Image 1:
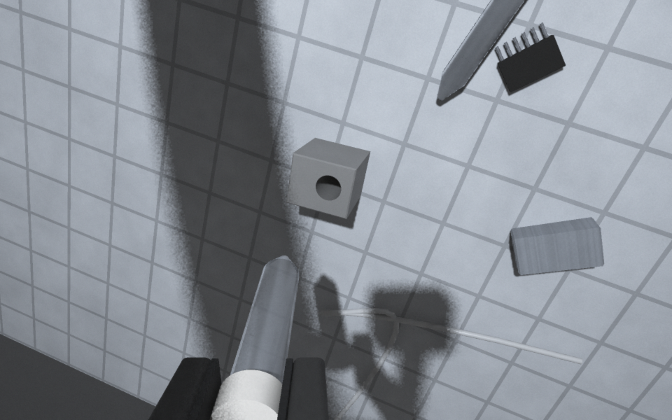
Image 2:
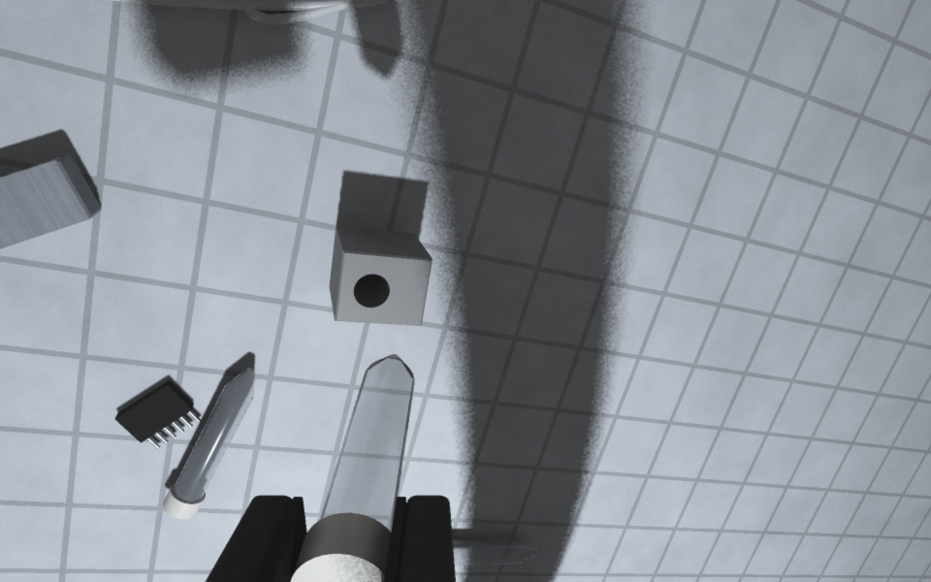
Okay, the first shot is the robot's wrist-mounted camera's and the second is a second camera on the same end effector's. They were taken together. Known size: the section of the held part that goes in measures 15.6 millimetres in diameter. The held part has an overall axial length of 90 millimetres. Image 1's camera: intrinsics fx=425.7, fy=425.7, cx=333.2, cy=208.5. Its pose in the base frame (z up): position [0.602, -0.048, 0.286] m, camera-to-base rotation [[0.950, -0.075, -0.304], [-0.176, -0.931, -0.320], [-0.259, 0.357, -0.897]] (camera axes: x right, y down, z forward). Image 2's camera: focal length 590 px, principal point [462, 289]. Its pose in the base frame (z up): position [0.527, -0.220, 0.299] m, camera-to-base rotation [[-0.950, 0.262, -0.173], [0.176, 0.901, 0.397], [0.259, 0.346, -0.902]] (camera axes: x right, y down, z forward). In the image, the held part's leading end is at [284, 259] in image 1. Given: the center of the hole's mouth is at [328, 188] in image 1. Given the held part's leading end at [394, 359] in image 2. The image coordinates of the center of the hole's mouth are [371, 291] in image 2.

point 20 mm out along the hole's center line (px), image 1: [318, 198]
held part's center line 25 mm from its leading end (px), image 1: [277, 289]
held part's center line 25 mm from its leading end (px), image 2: [384, 400]
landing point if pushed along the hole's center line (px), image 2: [366, 277]
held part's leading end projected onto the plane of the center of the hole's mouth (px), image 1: [331, 198]
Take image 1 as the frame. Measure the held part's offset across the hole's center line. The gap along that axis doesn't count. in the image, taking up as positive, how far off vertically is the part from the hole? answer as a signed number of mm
-6.8 mm
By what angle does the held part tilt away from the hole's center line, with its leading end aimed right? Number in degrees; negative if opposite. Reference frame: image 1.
-15.0
